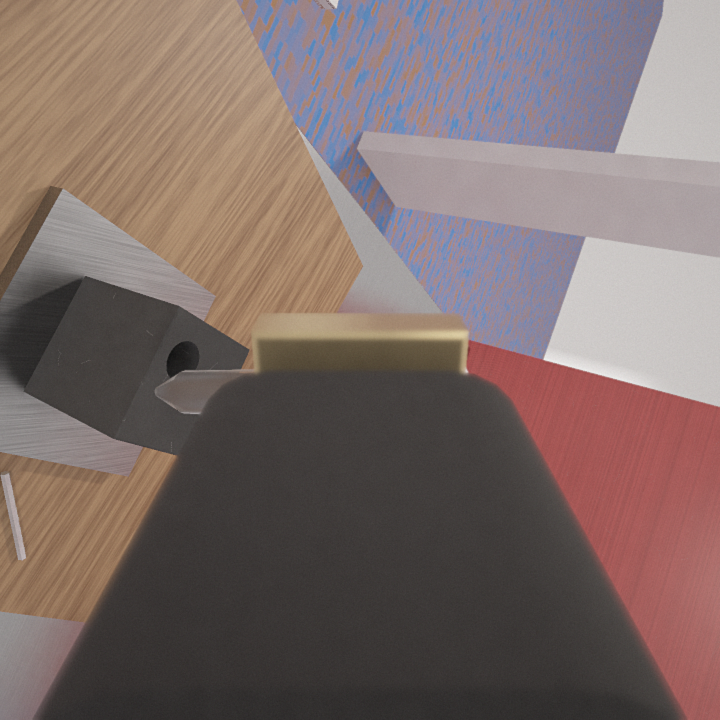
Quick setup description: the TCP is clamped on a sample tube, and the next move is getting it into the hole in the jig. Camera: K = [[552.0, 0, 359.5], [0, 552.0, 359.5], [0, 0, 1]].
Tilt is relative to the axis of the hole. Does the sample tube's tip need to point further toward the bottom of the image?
No
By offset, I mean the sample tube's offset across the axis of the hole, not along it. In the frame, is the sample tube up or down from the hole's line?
It's down from the line in the frame.
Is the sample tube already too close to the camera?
Yes
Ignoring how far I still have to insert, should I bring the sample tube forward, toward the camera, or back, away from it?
I should bring it back.
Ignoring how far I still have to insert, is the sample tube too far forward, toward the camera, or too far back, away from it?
It's too far forward.
